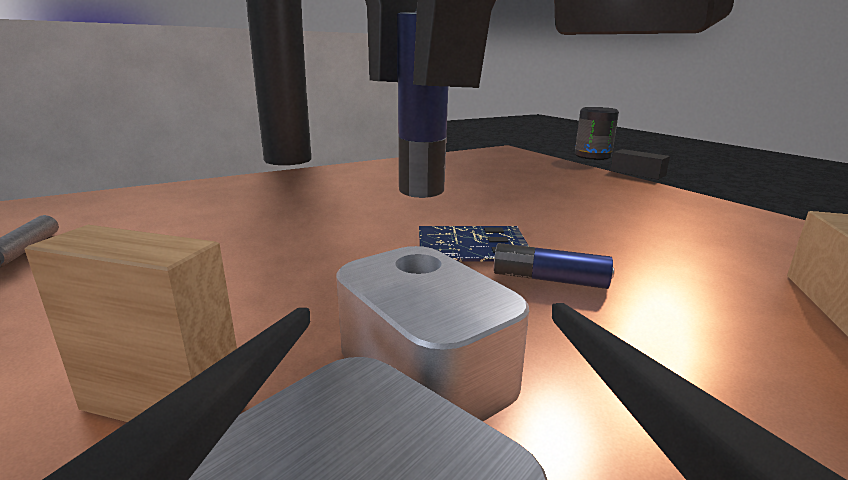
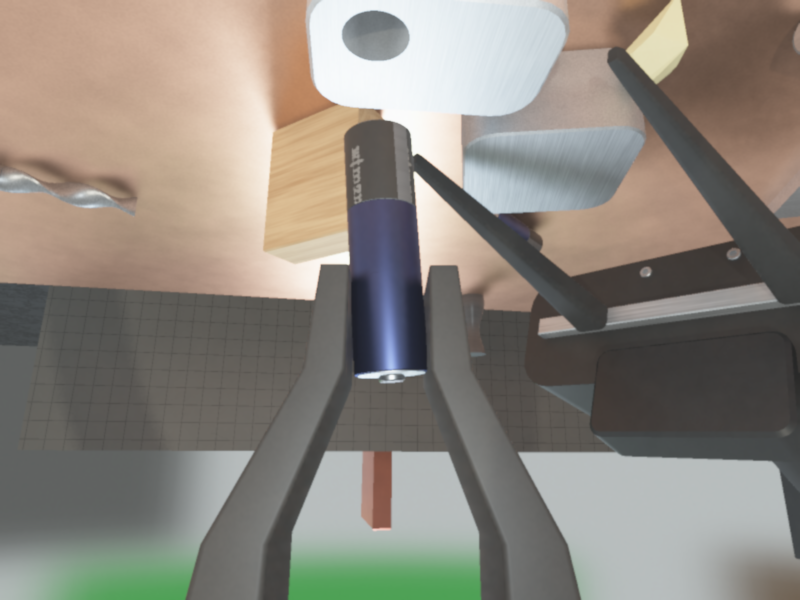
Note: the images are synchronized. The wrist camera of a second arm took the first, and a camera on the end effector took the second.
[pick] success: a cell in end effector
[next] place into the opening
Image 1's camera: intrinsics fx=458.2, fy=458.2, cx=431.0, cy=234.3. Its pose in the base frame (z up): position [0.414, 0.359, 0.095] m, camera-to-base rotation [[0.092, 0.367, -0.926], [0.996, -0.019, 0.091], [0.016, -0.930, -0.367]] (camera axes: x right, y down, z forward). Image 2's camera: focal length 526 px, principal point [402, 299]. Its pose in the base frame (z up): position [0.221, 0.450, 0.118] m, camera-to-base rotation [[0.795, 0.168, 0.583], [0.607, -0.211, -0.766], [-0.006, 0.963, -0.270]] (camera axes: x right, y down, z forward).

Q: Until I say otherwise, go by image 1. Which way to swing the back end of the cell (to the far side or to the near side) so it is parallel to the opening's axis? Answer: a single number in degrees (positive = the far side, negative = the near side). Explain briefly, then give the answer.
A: Leading end at [421, 190]
20 mm back along its center line: [422, 126]
If it were straight, that would be at [422, 125]
The difference has a component of 0.9 px to the near side
At about 0.49 px/mm, that's 0.9 / 0.49 = 1.8 mm
Its back end leans asin(1.8 / 20) = 5° that way, so its leading end points to the far side
So: 5
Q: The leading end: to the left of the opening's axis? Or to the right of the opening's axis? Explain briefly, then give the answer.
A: Leading end at [421, 190], opening at [418, 263]
Gap along the axis ≈ 25.6 mm
Pushed straight in, it lands at [421, 264]
Its miss has a component of 2.6 px right
Scale that way ≈ 2.99 px/mm
Offset = 2.6 / 2.99 = 0.9 mm
So: right
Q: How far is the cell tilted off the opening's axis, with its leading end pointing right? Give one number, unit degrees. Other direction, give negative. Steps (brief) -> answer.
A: Leading end at [421, 190]
20 mm back along its center line: [422, 126]
If it were straight, that would be at [422, 125]
The difference has a component of 0.4 px right
At about 3.38 px/mm, that's 0.4 / 3.38 = 0.1 mm
Its back end leans asin(0.1 / 20) = 0° that way
So: 0
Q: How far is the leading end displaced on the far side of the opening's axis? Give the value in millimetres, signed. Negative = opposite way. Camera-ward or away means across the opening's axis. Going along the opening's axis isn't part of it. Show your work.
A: Image 1: leading end at [421, 190], opening at [418, 263]
Image 2: leading end at [377, 136], opening at [375, 37]
Let g be the gap along the axis, d the offset away from image 1's camera, and s the offset to the right in image 1
s ≈ 0.9 mm
In image 1 it looks 23.0 mm out along the axis: 0.91 g + 0.42 d = 23.0
In image 2 it looks 0.9 mm across the axis (right is positive): -0.79 d + 0.61 s = 0.9
Solving: g = 25.5 mm, d = -0.4 mm
So: -0.4
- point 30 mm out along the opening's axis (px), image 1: [418, 175]
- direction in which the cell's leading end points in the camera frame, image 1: [-0.02, 0.89, 0.45]
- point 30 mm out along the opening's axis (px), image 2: [373, 156]
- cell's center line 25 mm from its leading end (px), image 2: [384, 249]
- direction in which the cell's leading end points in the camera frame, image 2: [-0.06, -0.97, 0.22]
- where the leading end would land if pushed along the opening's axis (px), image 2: [379, 36]
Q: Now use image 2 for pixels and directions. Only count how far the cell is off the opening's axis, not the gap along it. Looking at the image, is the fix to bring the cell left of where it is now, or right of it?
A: The fix is to bring it left.
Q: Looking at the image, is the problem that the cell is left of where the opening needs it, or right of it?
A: It's right of it.
